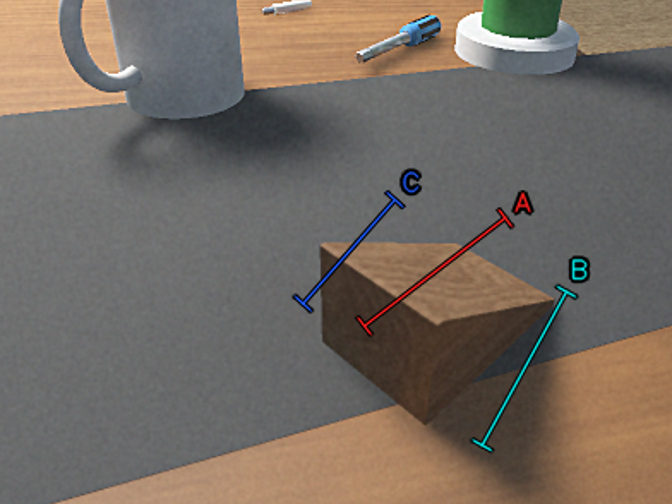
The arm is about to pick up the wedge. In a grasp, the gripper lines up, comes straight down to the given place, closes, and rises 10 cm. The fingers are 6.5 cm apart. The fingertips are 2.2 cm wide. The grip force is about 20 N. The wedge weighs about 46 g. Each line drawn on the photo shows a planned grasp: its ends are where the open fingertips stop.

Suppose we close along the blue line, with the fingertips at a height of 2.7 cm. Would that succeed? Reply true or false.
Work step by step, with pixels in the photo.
Open fingertips: [303, 303] and [394, 199]
Way in: clear.
The fingers overlap it by 1.5 cm from their tips.
They meet a corner or a slope.
That's too steep for friction to hold.
Answer: false
